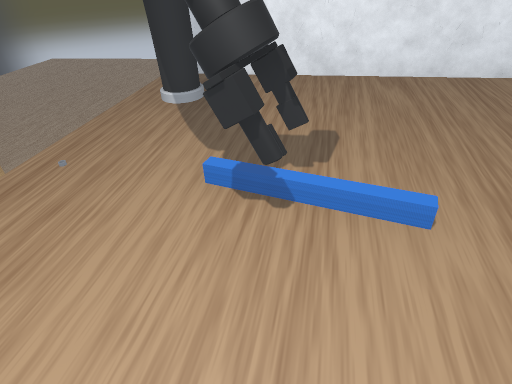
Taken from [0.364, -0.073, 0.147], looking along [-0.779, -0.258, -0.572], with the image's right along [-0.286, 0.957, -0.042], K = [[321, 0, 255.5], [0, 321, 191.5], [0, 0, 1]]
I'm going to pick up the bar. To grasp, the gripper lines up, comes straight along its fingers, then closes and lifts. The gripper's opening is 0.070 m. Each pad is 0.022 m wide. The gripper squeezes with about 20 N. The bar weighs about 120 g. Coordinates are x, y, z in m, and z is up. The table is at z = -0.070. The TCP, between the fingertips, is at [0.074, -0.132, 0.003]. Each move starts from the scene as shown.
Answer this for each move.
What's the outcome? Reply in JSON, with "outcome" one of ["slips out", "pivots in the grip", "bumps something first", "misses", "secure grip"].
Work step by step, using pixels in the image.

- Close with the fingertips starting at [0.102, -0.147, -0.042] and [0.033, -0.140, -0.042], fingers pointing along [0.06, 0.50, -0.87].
Open fingertips: [267, 190] and [288, 158]
Their height above the table: 0.028 m
Way in: clear.
The fingers overlap it by 0.005 m from their tips.
Width at the pads: 0.019 m
Once gripped, the pads press on it head-on.
Weight: about 120 g
Center of mass: [307, 188]
The pads can hold that.
Answer: {"outcome": "secure grip"}

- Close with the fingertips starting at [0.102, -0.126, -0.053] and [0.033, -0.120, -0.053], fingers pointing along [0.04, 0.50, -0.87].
Open fingertips: [287, 202] and [304, 168]
Their height above the table: 0.017 m
Way in: clear.
The fingers overlap it by 0.018 m from their tips.
Width at the pads: 0.020 m
Once gripped, the pads press on it head-on.
Weight: about 120 g
Center of mass: [307, 188]
The pads can hold that.
Answer: {"outcome": "secure grip"}

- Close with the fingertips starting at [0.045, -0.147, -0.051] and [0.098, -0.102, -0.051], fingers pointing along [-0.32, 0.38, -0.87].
Open fingertips: [280, 169] and [311, 201]
Their height above the table: 0.019 m
Way in: a finger hits the bar at [264, 165].
Answer: {"outcome": "bumps something first"}

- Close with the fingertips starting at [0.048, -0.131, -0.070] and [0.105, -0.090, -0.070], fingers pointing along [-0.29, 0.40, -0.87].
Open fingertips: [292, 186] and [321, 221]
Their height above the table: 0.000 m
Way in: a finger hits the bar at [267, 169].
Answer: {"outcome": "bumps something first"}

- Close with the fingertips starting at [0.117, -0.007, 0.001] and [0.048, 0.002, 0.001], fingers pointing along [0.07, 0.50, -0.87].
Open fingertips: [429, 179] and [430, 142]
Their height above the table: 0.071 m
Way in: clear.
Between the pads: nothing. They close 0.044 m short of it.
Answer: {"outcome": "misses"}

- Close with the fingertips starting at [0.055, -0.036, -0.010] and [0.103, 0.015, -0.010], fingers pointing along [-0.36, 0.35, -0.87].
Open fingertips: [387, 152] and [452, 184]
Their height above the table: 0.060 m
Way in: clear.
Between the pads: nothing. They close 0.032 m short of it.
Answer: {"outcome": "misses"}
